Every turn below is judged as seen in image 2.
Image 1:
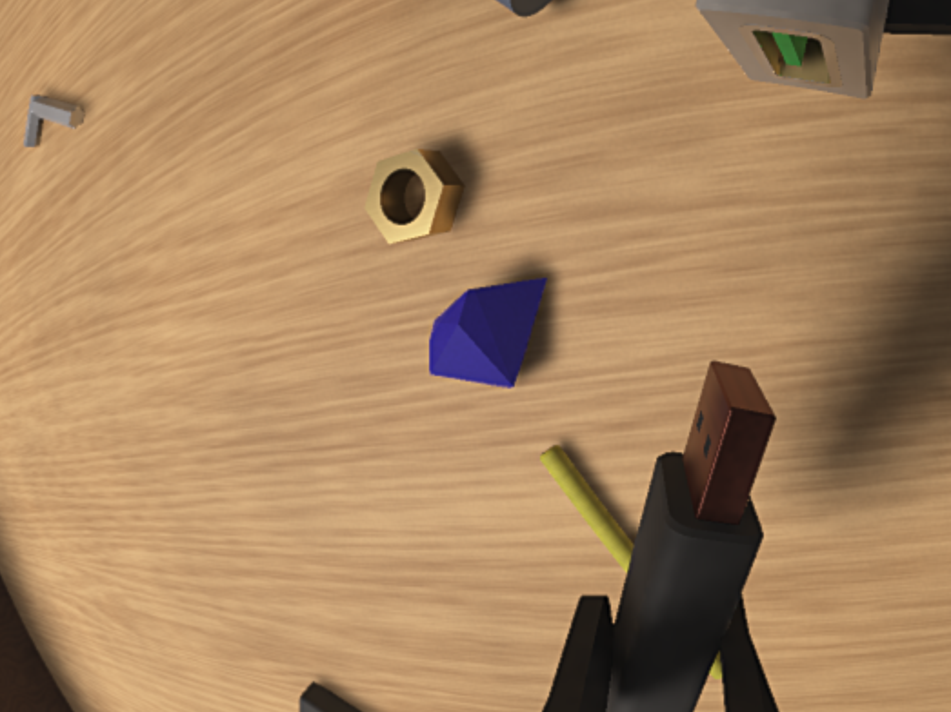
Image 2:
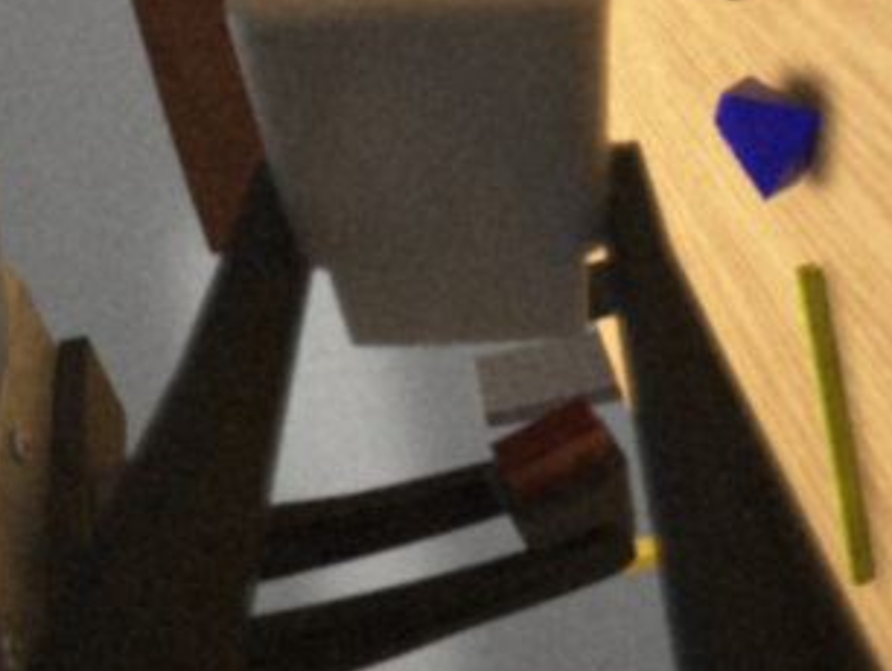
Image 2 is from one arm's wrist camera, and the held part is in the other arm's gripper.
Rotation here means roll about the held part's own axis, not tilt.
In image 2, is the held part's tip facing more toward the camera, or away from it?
Toward
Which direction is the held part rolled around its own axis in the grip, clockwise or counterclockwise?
Counterclockwise
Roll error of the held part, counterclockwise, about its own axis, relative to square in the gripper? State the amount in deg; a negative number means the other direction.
6
